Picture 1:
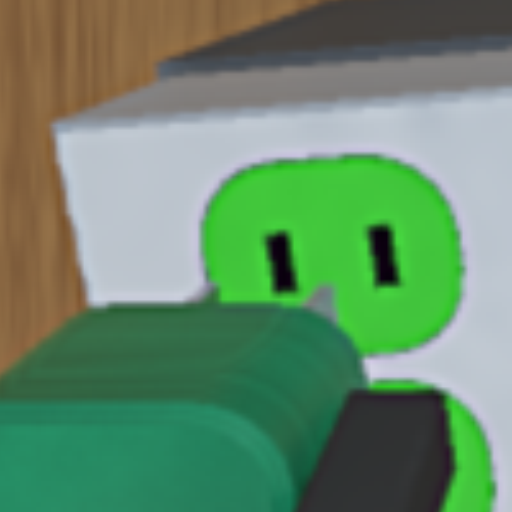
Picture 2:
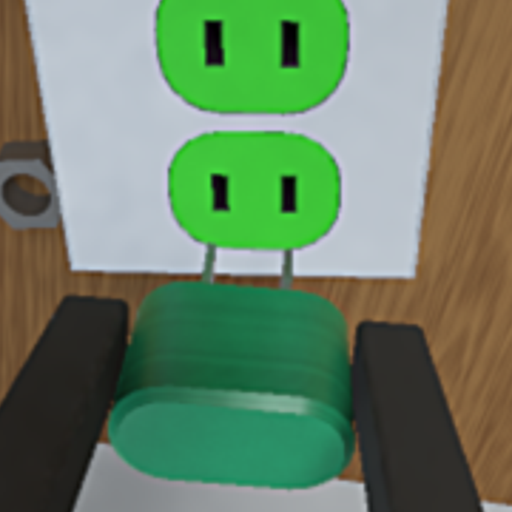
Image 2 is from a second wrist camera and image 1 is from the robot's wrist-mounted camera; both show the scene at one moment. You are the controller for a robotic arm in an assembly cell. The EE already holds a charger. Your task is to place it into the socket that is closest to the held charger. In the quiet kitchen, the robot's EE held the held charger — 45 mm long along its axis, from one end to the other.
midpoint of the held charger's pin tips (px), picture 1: (273, 308)
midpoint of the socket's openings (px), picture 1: (332, 259)
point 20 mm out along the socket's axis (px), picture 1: (279, 306)
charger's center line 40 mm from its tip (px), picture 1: (124, 469)
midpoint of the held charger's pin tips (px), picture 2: (249, 260)
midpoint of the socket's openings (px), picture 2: (254, 193)
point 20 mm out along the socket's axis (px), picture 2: (247, 256)
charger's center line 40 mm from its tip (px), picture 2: (233, 420)
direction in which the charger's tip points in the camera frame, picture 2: [0.04, -0.57, 0.82]
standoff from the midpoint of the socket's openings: 21.2 mm
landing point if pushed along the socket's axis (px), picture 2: (255, 194)
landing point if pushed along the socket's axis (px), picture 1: (330, 259)
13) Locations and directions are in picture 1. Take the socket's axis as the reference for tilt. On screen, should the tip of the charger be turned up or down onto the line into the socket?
down
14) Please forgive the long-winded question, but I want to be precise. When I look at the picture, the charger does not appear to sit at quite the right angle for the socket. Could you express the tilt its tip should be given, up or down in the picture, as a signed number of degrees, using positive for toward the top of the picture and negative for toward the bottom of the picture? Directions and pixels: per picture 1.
-3.9°
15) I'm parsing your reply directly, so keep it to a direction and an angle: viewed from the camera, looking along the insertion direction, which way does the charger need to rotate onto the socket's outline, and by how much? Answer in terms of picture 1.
counterclockwise 4.8°
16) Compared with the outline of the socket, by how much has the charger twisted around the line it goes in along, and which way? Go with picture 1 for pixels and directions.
Clockwise, 4.8°.
